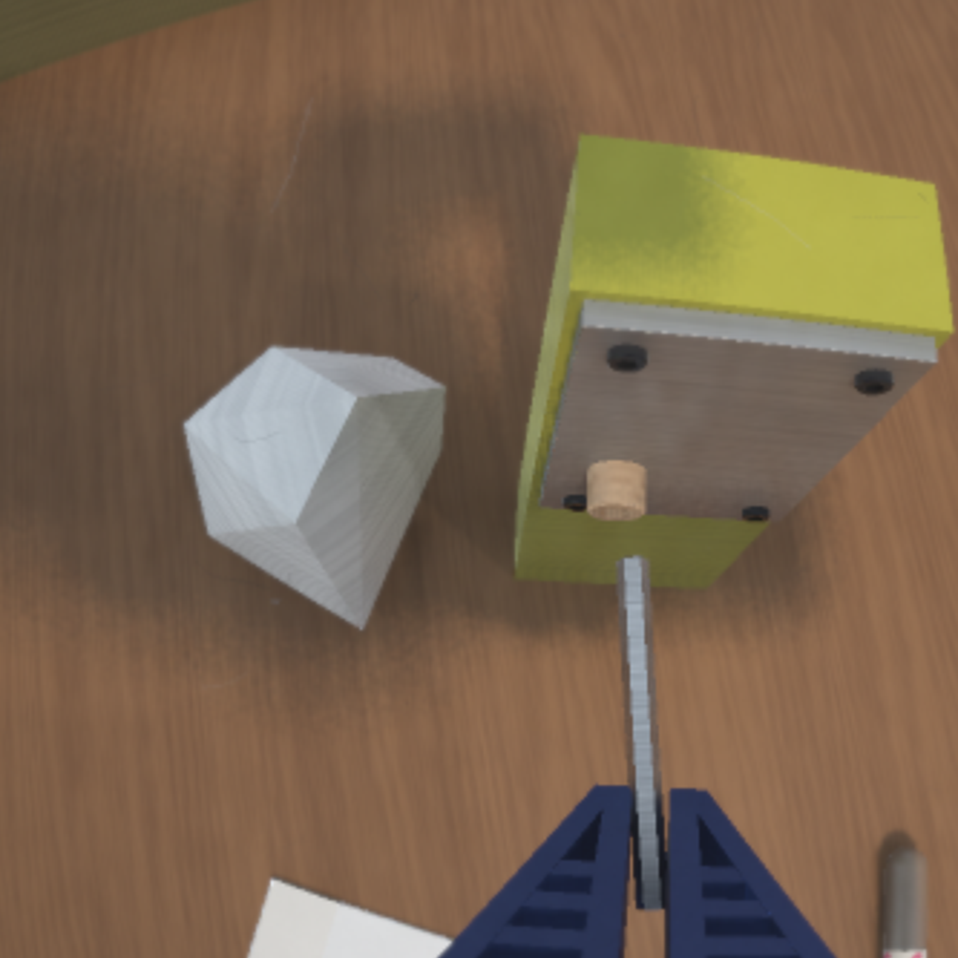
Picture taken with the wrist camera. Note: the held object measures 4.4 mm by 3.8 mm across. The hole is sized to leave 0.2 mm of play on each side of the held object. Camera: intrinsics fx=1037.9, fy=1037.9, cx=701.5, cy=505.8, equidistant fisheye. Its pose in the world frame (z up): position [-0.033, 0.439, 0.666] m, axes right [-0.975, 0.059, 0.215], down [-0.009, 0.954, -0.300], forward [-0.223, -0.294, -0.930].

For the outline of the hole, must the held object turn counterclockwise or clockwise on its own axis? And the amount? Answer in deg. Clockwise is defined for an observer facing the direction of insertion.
Hard to tell from this view: probably between 30° clockwise and 12° counterclockwise. I'd look again from closer, or from another side.
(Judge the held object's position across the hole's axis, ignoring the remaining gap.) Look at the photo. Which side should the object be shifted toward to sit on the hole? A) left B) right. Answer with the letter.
A
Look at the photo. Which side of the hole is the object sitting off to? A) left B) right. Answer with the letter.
B
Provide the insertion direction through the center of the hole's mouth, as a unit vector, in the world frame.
[-0.06, -1.00, 0.00]
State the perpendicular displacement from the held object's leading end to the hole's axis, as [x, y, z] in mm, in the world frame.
[2.2, -0.1, -1.1]
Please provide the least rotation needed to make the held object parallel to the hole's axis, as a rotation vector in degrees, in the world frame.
[-1, 0, -4]
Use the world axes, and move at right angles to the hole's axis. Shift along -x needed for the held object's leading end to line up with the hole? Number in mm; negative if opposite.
-2
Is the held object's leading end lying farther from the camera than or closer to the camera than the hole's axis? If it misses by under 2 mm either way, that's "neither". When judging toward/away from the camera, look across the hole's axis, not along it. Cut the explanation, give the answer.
neither
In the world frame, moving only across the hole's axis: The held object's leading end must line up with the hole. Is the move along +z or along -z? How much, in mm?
-z, 1 mm
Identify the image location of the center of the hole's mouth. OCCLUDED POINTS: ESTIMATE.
[615, 513]
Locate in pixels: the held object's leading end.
[632, 559]
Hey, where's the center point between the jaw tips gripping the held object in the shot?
[648, 839]
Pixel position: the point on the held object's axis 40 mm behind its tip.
[649, 854]
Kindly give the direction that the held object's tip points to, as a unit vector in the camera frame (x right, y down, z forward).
[-0.07, -0.95, 0.31]
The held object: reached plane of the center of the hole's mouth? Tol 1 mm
no
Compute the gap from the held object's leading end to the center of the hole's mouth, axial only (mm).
7 mm
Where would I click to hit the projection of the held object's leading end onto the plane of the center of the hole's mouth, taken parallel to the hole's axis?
[633, 512]
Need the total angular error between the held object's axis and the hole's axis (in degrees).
4°
